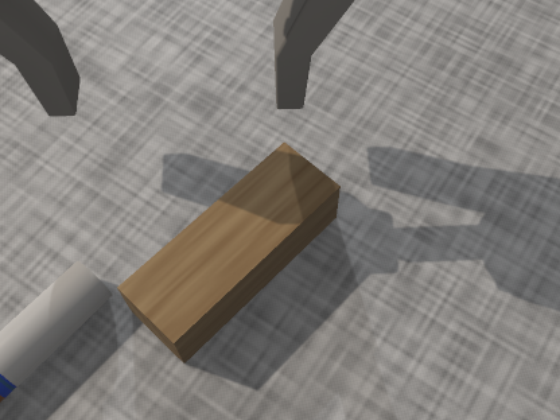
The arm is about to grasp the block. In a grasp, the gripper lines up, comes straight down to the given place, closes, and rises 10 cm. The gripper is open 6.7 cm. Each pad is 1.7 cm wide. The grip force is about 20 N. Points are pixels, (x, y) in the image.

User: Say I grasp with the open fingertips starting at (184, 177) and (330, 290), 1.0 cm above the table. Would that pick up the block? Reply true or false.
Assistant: true
